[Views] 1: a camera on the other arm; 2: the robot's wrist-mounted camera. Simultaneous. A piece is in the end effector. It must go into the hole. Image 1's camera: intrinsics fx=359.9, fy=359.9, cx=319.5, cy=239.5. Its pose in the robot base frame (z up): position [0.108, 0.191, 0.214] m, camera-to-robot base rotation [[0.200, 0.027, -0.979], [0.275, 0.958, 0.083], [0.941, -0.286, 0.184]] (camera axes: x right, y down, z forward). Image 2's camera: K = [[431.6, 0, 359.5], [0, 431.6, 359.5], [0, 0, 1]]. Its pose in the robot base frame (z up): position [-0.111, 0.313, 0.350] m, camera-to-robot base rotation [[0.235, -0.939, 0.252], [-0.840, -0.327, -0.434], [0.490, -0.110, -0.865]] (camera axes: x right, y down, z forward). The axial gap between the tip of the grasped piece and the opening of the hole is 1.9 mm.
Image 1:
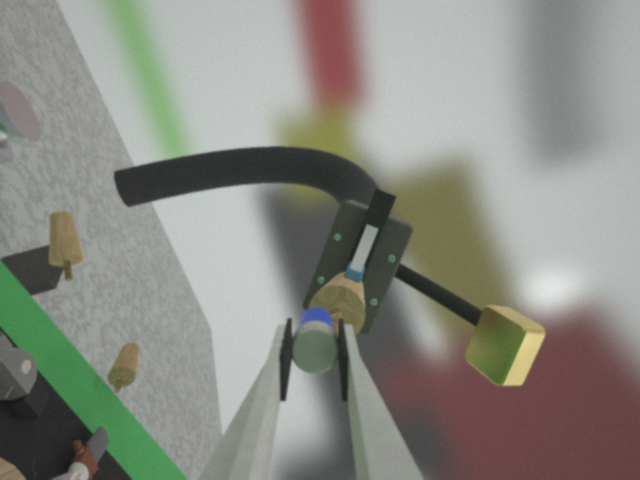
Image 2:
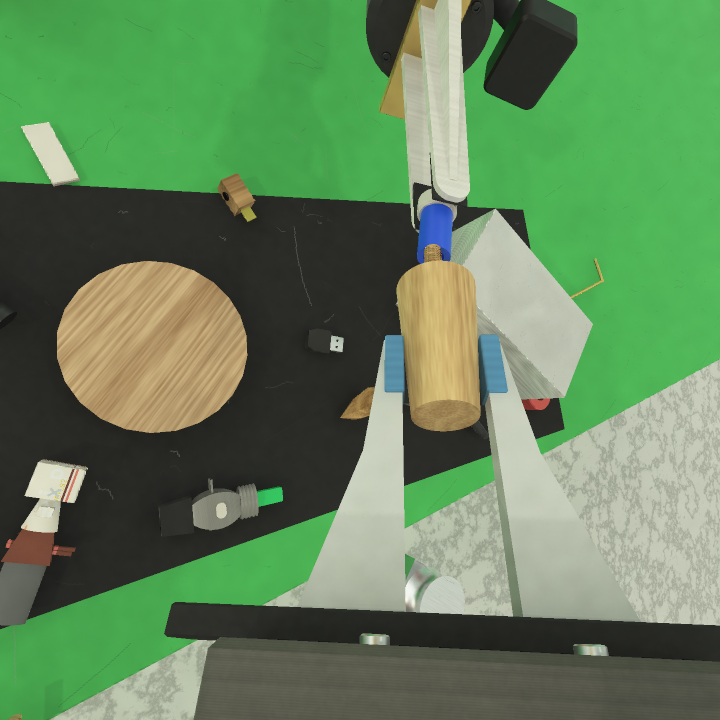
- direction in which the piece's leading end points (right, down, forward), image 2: [0.04, -0.82, 0.57]
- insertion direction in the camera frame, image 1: [0.00, 0.09, -1.00]
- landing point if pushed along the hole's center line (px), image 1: (330, 330)
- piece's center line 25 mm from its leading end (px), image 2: (436, 302)

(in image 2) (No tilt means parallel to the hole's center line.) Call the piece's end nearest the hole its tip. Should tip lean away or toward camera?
toward
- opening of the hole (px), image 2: (433, 257)
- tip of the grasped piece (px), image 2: (432, 249)
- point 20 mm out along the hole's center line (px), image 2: (430, 302)
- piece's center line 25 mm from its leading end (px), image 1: (338, 309)
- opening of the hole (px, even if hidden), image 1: (315, 323)

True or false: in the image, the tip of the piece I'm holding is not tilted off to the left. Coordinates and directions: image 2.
False

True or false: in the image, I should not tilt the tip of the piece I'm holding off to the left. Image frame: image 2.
True
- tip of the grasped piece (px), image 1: (330, 328)

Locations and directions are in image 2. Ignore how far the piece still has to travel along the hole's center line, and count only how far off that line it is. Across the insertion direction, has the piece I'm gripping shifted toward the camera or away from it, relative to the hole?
It has shifted toward the camera.

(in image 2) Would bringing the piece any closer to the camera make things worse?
Yes
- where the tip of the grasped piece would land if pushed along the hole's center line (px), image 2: (432, 245)

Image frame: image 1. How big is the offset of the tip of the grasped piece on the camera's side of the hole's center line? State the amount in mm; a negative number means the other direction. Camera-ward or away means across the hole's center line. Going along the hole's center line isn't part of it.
-3.2
